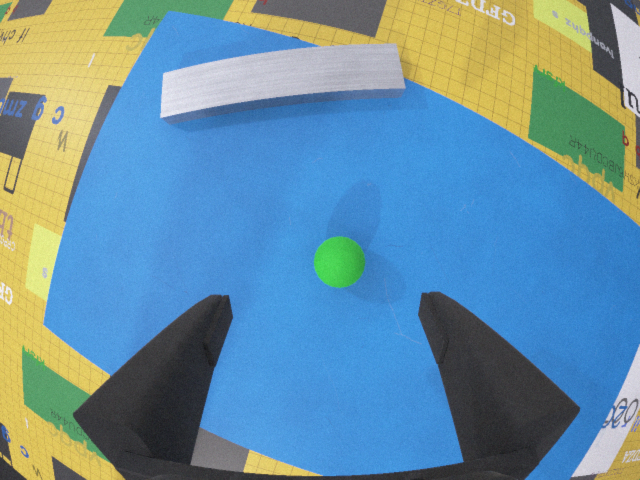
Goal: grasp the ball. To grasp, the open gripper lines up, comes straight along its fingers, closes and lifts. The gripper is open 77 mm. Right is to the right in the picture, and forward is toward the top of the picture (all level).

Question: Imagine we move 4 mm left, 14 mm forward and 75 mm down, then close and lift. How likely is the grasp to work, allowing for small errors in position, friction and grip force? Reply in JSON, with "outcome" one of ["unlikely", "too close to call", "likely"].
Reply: {"outcome": "likely"}

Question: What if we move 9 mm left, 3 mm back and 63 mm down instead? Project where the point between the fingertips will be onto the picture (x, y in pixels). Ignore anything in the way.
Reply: (310, 290)

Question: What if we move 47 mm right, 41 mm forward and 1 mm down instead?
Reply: (438, 204)
